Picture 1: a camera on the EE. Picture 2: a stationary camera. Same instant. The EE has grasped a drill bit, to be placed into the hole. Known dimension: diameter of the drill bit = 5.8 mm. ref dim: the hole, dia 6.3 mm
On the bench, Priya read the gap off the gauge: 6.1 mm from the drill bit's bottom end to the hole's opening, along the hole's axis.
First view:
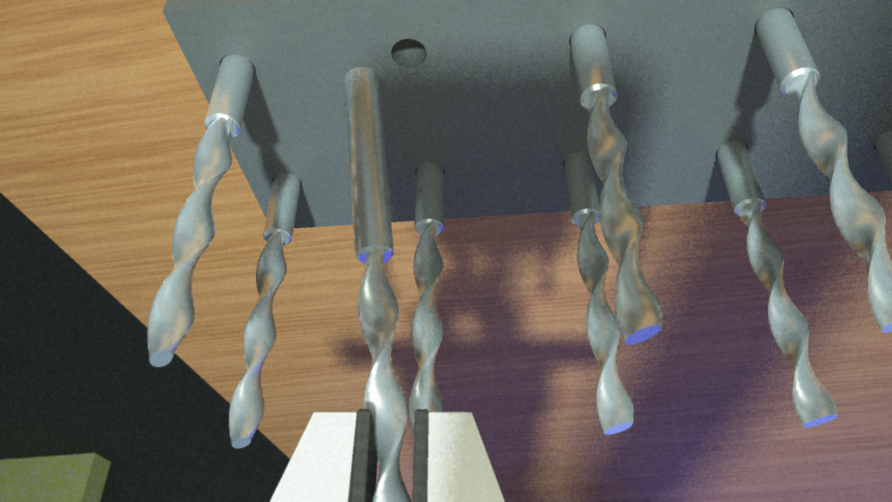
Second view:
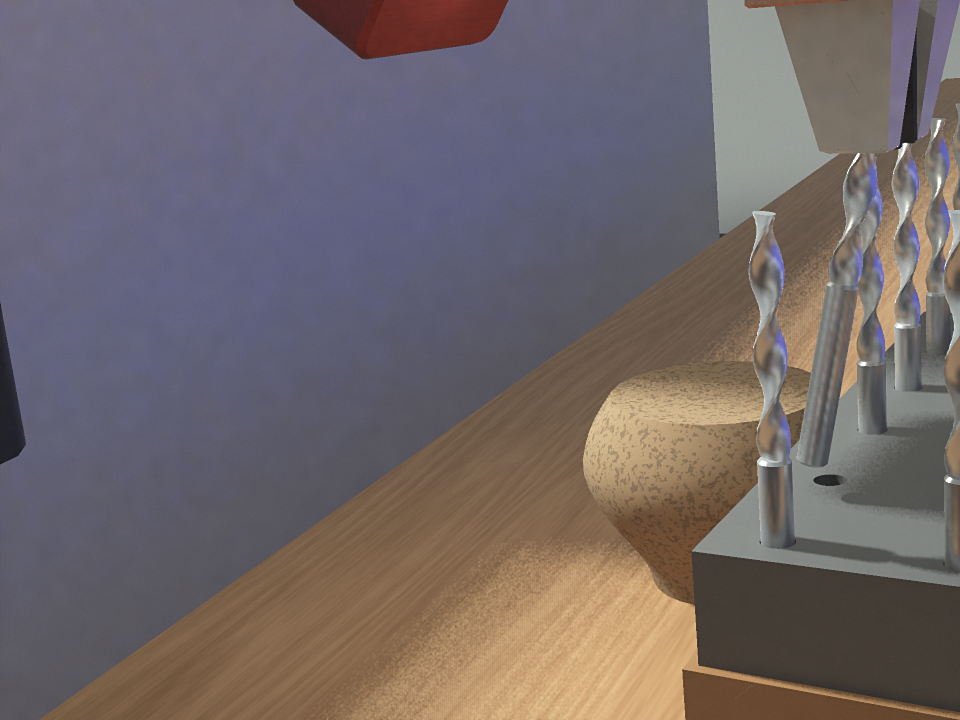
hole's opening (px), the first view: [409, 53]
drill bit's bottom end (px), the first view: [361, 76]
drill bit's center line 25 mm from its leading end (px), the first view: [370, 202]
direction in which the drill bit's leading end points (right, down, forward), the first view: [-0.11, -0.89, 0.44]
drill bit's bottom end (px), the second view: [811, 463]
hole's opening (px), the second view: [829, 480]
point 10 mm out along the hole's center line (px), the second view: [828, 430]
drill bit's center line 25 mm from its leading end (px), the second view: [834, 334]
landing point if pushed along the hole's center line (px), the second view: [812, 493]
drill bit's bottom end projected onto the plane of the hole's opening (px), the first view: [364, 52]
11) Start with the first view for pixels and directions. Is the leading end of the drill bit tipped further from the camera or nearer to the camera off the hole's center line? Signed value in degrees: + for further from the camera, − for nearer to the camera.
-8
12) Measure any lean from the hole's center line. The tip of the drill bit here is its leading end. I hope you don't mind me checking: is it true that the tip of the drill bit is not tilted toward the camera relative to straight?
No
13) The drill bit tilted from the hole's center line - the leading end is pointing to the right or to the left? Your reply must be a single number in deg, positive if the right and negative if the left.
-7
